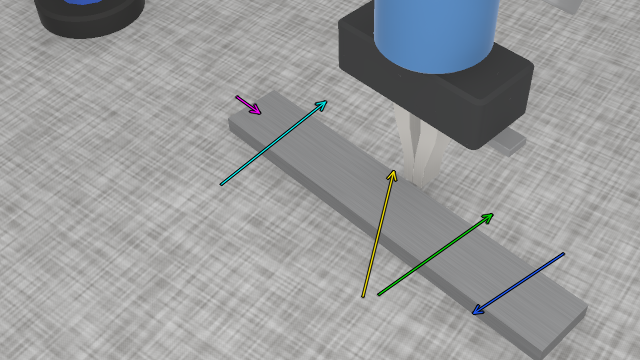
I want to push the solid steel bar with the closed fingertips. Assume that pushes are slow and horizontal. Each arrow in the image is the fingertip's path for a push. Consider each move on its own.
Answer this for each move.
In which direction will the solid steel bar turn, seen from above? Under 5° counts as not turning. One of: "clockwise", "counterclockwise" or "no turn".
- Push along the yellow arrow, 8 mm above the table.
no turn
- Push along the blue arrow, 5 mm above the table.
clockwise
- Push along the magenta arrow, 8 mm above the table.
no turn
